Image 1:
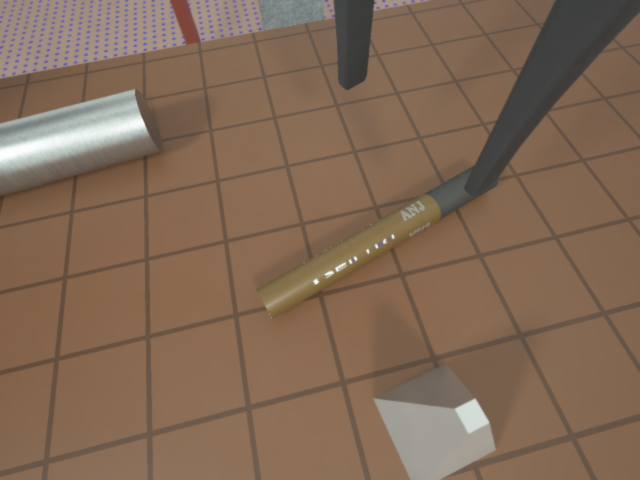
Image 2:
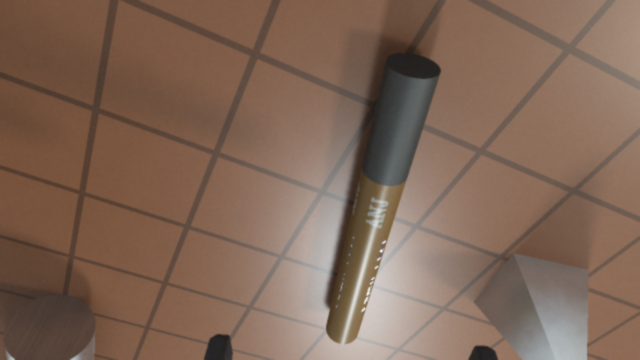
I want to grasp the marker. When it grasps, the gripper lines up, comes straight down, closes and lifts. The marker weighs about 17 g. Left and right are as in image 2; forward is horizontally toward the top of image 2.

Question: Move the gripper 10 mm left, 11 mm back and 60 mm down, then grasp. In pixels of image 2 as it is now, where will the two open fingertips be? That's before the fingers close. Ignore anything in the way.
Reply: (235, 220) and (404, 227)

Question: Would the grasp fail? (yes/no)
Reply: no

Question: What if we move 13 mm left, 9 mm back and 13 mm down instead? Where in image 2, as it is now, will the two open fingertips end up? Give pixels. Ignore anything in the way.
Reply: (199, 320) and (411, 329)

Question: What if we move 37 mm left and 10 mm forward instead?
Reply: (89, 321) and (338, 331)

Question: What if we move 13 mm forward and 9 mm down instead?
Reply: (231, 290) and (472, 300)
